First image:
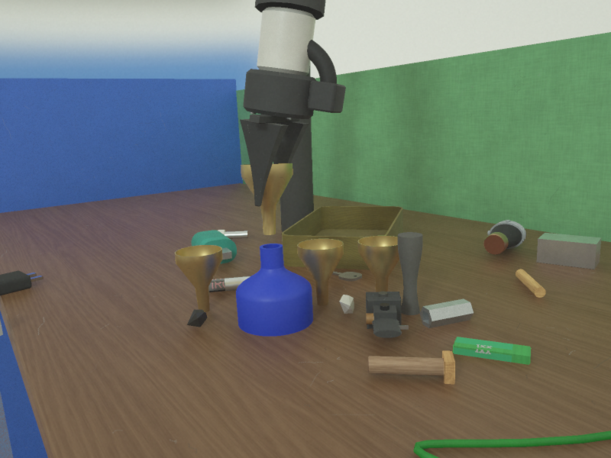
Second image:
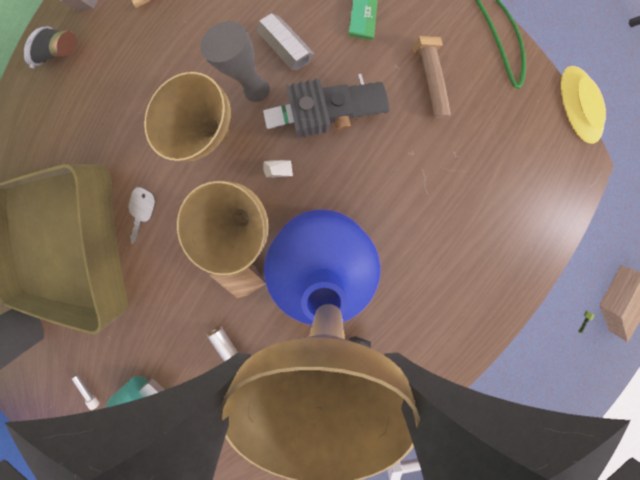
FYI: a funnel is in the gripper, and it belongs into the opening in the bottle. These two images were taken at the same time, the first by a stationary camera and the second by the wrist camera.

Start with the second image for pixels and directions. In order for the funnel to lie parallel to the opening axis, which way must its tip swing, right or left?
left

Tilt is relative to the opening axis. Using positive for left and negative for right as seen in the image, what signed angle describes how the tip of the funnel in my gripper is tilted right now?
-4°
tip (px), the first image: [269, 234]
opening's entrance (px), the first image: [271, 246]
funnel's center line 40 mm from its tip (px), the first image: [267, 190]
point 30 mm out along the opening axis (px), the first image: [269, 214]
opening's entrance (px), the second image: [324, 303]
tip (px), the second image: [328, 316]
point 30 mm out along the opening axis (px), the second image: [326, 338]
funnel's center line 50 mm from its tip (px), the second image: [321, 401]
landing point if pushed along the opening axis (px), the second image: [327, 303]
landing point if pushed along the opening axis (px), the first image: [270, 246]

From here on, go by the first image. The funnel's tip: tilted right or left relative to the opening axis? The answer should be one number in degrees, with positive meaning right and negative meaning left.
-1
